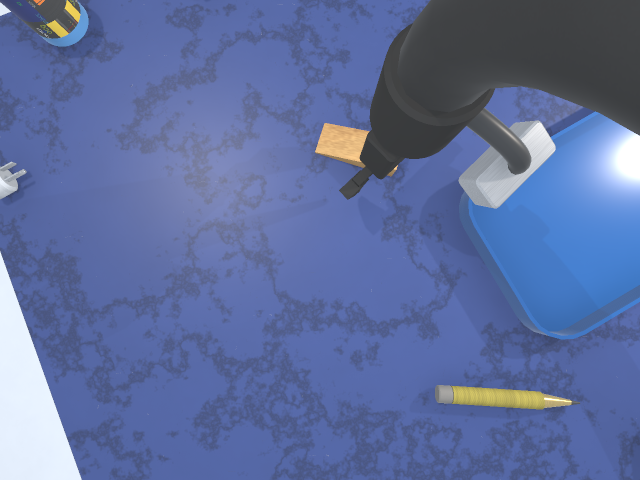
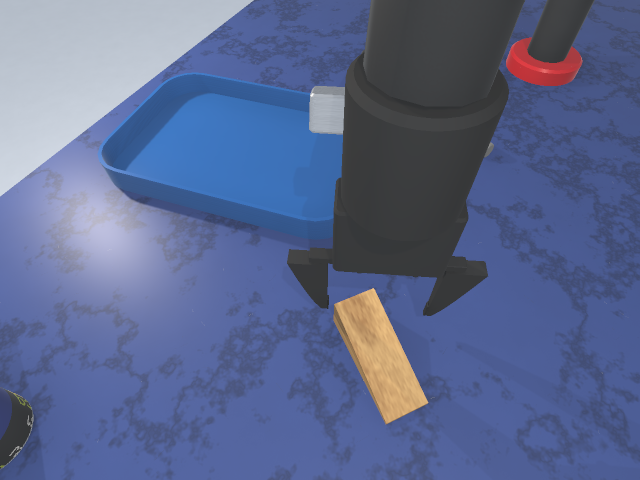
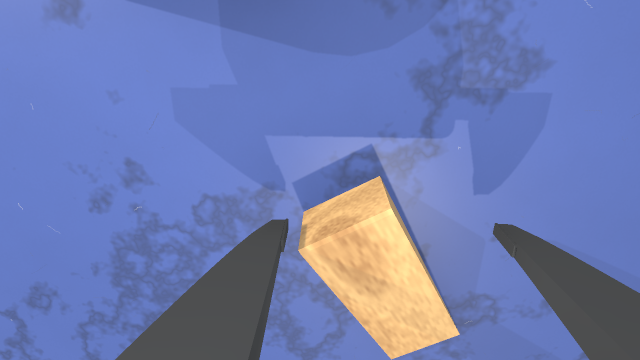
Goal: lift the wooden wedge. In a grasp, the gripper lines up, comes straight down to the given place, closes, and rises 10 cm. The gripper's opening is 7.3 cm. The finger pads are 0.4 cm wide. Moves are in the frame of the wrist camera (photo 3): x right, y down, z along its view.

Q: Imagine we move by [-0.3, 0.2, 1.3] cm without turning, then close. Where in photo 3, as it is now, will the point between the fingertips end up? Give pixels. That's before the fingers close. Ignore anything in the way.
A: [376, 226]

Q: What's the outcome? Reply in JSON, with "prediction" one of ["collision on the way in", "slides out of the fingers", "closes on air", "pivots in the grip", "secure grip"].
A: {"prediction": "secure grip"}
